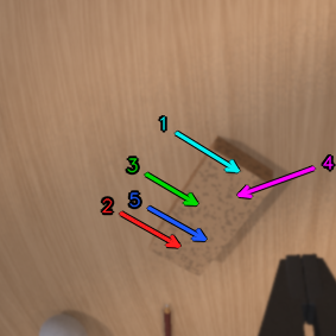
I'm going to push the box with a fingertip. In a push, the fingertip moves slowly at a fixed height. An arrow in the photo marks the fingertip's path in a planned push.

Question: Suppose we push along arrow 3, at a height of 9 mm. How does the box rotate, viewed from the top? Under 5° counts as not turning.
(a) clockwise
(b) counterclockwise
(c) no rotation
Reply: c
